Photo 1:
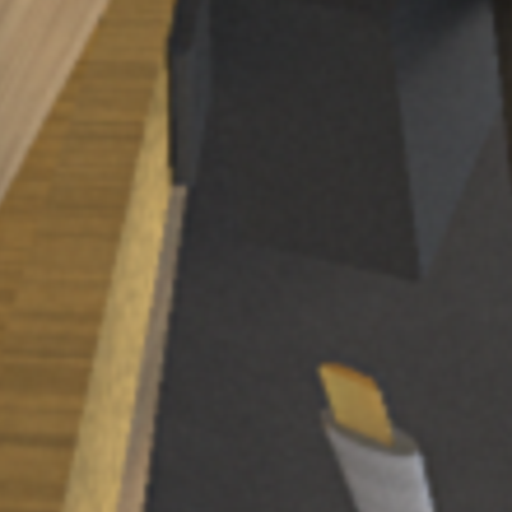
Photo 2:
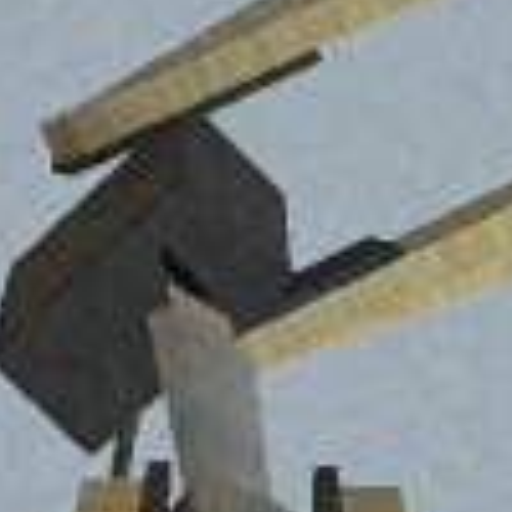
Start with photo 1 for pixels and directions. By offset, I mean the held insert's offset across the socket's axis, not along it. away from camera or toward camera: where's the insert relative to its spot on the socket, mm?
toward camera, 2.8 mm
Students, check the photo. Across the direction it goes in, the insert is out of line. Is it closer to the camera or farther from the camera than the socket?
Closer
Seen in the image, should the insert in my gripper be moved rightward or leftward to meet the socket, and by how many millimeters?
Rightward, 3.7 mm
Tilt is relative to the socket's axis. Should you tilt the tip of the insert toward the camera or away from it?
toward
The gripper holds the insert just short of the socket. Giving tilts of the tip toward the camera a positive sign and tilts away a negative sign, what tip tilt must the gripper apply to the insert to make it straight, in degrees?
+3°
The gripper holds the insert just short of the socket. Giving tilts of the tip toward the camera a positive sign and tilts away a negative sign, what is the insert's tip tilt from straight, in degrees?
-3°
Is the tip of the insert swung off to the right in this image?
No.
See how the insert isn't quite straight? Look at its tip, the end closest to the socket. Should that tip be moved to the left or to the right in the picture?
Right
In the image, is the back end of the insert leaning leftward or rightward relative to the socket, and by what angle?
Rightward, 5°
